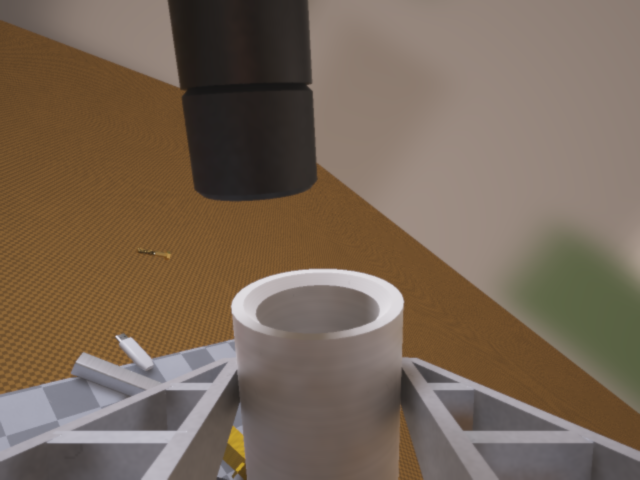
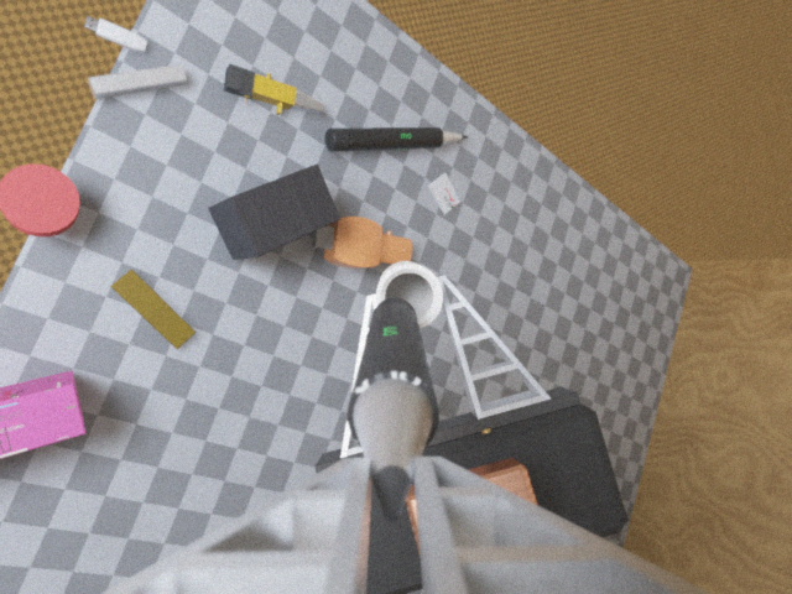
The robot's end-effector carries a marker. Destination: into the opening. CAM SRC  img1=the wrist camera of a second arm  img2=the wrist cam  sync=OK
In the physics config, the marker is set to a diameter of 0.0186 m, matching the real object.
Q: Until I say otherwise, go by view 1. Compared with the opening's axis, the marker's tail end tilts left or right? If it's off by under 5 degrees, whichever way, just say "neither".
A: neither
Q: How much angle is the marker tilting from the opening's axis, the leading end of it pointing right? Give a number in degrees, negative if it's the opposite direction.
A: 1.5
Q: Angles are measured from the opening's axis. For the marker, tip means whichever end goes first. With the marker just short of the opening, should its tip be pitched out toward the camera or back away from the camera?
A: Out toward the camera
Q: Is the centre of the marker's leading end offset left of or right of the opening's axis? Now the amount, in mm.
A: left, 9 mm
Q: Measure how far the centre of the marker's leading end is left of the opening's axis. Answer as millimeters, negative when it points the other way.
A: 9
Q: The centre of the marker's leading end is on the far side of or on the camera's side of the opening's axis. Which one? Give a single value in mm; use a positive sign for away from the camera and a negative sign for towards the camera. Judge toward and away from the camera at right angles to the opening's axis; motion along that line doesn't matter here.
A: -4
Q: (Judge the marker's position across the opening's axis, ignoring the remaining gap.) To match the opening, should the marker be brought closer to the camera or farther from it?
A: Farther
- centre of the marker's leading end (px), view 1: (257,189)
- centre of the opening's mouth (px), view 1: (317,297)
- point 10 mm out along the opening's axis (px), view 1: (315,244)
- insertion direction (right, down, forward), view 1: [0.03, 0.96, 0.27]
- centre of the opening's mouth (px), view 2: (409,297)
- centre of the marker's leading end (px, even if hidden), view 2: (394,319)
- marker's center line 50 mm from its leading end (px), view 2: (394,346)
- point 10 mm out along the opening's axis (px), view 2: (410,299)
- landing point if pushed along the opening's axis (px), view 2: (393,313)
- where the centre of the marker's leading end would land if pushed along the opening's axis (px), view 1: (265,311)
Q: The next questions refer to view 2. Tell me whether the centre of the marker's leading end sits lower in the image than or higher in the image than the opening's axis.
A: lower
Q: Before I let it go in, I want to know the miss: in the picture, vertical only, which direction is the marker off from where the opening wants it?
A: Down
